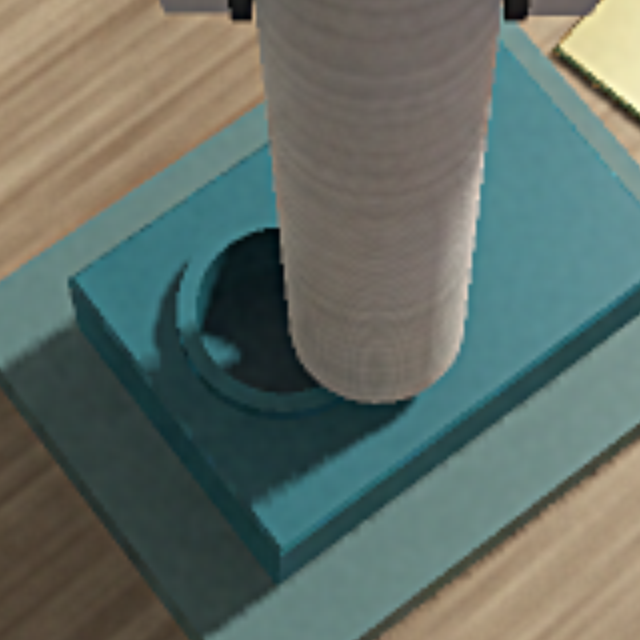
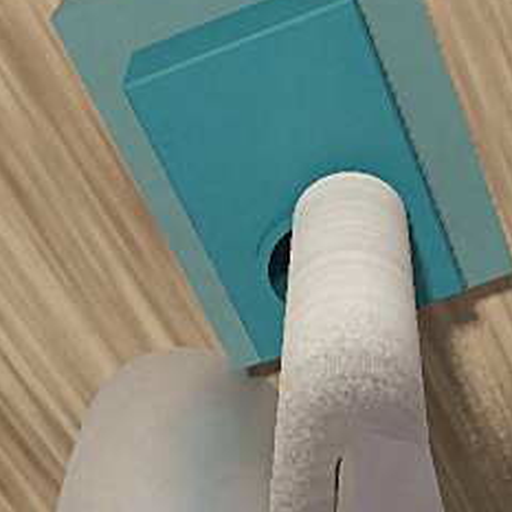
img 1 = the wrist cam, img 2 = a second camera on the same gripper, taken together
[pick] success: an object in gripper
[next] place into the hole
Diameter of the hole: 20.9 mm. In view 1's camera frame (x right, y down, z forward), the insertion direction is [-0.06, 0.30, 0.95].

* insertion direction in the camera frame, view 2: [-0.07, -0.47, 0.88]
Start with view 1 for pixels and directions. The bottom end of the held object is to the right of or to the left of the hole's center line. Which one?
right
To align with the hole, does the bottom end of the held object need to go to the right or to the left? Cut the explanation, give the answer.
left
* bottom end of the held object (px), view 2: (350, 222)
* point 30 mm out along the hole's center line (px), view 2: (333, 360)
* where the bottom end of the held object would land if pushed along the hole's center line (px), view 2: (349, 220)
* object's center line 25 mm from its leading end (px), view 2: (350, 300)
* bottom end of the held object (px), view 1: (376, 320)
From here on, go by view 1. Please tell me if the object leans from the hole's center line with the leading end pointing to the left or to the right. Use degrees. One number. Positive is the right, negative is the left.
4.3
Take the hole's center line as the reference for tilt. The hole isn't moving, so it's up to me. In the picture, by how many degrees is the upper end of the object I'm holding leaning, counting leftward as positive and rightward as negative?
4.3°
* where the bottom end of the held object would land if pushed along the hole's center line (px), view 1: (376, 323)
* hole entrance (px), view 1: (283, 309)
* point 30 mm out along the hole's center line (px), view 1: (290, 217)
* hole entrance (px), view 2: (324, 269)
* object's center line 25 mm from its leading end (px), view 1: (377, 235)
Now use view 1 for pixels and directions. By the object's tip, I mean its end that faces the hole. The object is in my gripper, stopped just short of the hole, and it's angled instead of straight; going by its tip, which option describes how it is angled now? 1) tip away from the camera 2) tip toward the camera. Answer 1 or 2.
2
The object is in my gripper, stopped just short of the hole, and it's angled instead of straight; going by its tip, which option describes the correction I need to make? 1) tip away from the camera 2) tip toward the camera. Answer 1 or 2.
1
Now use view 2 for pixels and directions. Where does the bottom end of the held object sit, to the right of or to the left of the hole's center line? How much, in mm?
6 mm right
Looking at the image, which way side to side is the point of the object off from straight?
Right
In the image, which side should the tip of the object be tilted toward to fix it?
Left
